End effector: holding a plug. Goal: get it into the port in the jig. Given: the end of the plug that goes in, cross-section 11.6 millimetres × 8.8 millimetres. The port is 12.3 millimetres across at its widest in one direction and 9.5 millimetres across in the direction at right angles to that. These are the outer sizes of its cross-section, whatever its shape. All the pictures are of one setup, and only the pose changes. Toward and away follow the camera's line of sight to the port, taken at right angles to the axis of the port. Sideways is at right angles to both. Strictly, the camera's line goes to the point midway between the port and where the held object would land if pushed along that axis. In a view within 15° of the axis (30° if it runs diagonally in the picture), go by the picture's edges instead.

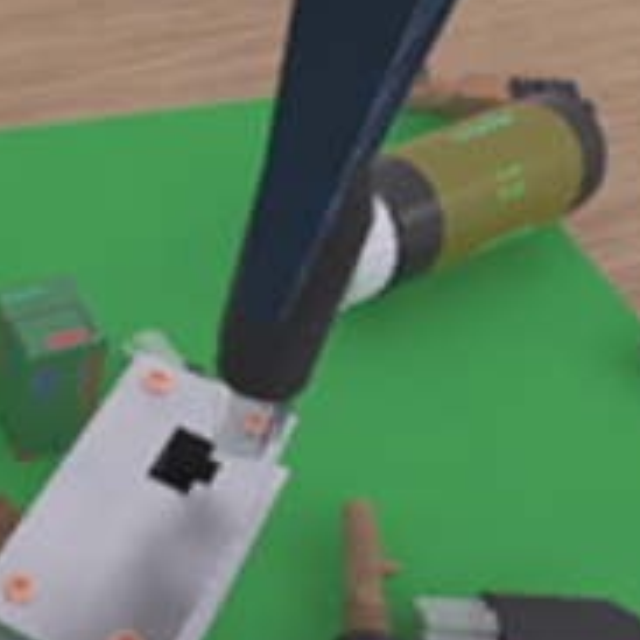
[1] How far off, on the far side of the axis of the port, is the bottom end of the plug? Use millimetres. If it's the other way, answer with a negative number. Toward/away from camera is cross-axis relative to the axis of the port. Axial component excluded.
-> -1.0
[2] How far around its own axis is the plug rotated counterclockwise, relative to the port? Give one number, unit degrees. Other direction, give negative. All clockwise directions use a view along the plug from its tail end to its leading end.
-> 19.9
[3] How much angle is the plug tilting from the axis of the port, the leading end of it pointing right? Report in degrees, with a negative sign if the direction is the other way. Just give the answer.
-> 2.2
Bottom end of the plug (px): (237, 427)

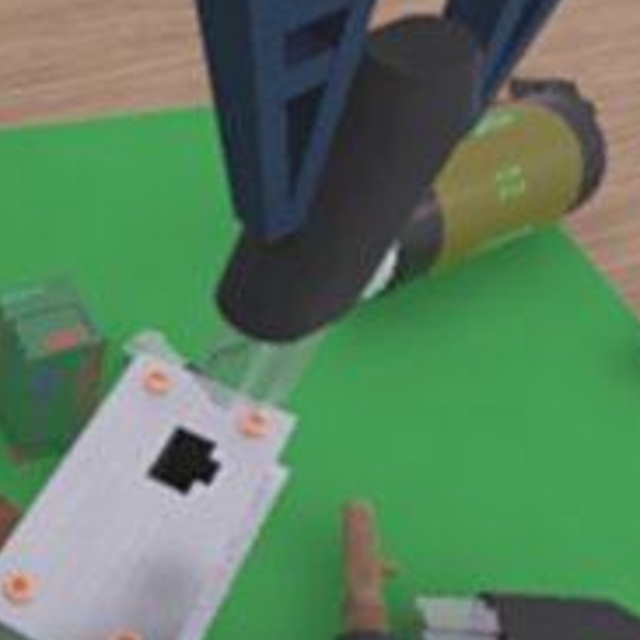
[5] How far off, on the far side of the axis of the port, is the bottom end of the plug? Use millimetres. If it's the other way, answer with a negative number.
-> -5.6
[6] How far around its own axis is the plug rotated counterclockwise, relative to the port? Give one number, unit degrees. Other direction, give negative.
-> -25.5
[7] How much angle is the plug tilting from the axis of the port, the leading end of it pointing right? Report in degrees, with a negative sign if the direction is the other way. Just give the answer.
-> -4.9
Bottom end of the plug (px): (241, 378)

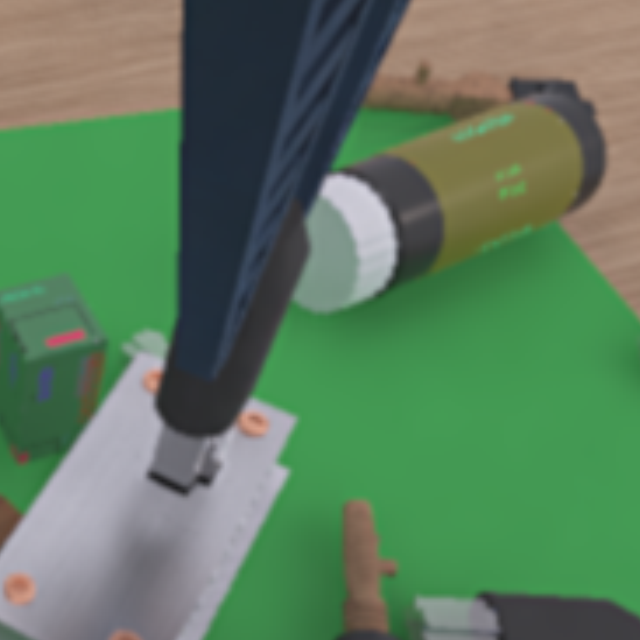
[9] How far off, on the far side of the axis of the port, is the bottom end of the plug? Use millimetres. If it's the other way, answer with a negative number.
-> 0.0
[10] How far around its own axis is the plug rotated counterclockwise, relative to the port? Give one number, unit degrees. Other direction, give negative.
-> 0.0
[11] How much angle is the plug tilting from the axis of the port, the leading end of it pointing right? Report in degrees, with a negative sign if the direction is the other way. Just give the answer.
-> 0.0
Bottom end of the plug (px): (183, 453)

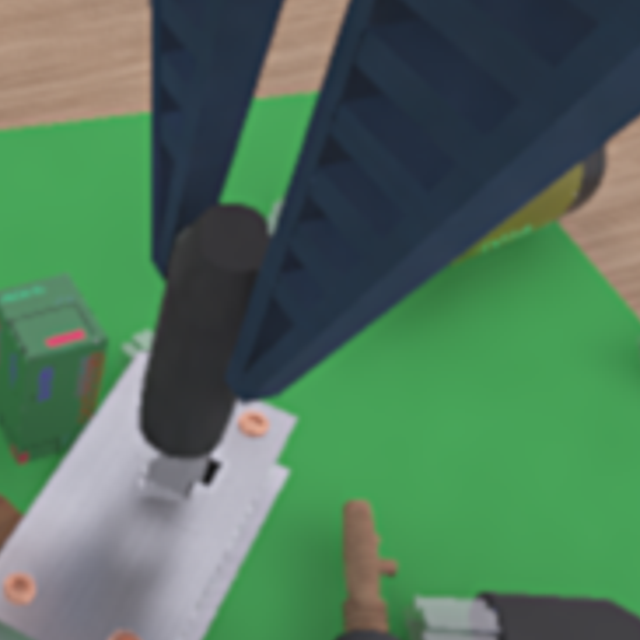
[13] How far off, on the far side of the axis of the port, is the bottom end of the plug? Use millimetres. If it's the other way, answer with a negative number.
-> -4.9
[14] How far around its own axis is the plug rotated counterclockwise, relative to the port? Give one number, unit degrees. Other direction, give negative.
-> 21.4
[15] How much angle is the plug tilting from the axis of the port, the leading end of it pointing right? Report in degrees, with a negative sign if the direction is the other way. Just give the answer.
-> 0.2
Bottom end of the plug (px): (163, 468)

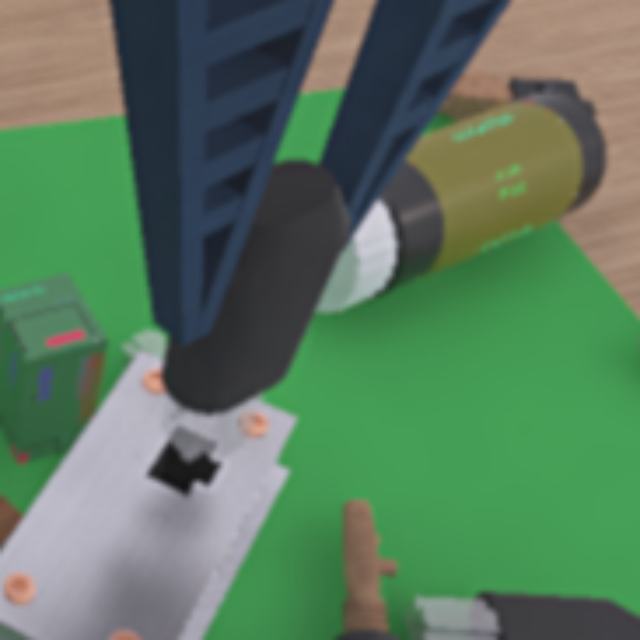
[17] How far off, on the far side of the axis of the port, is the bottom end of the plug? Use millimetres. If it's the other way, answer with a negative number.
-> -1.3
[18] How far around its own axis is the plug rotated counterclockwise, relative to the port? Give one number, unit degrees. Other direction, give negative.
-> -27.7
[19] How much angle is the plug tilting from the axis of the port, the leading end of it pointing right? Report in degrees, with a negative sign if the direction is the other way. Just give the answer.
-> 0.8
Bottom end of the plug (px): (205, 427)

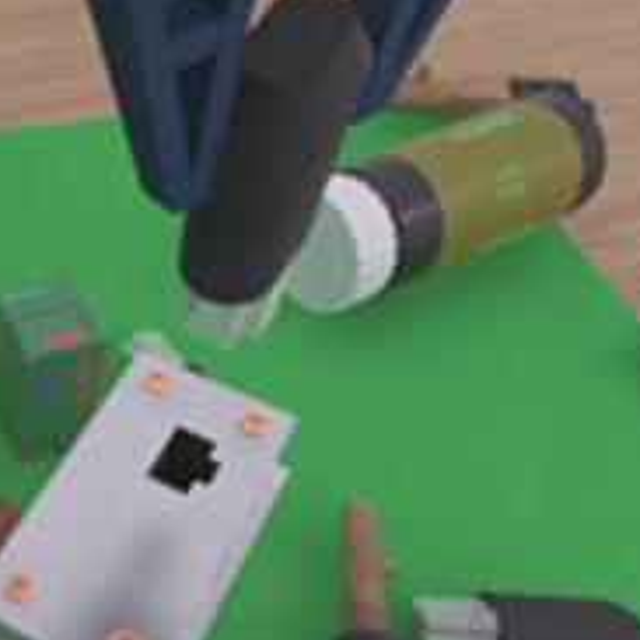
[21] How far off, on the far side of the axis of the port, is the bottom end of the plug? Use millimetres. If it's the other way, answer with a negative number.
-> 2.8
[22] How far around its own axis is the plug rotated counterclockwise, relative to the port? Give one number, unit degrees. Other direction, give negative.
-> -4.9
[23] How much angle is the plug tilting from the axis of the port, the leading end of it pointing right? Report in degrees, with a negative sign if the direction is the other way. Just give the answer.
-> 1.9
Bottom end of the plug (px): (227, 307)

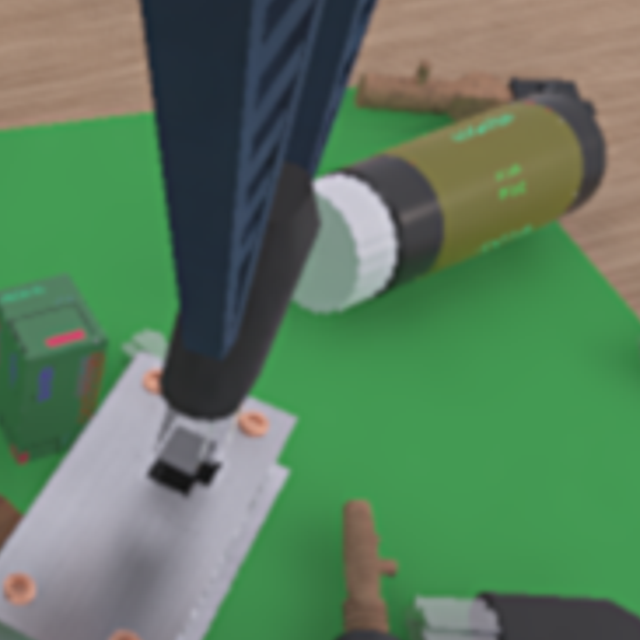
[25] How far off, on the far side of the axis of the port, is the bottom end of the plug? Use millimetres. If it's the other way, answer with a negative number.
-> -0.2
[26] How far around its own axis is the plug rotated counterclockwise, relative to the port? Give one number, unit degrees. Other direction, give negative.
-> -0.5
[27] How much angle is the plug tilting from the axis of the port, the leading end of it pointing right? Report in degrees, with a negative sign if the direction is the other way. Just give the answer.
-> 0.0
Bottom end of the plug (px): (188, 439)

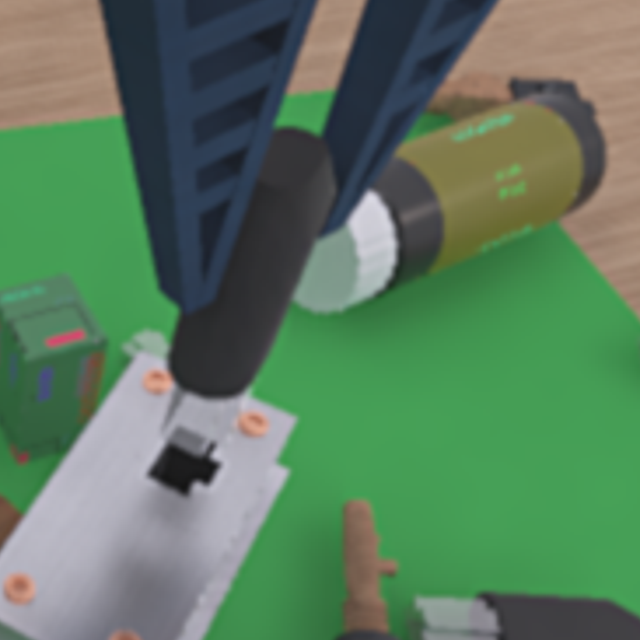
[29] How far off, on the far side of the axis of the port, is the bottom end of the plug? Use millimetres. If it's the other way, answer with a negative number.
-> 0.0
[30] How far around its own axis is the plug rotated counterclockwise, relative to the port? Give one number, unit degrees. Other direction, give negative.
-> 0.0
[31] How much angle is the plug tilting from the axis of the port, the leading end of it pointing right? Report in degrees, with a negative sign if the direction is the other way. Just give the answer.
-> 0.0
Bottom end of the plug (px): (195, 421)
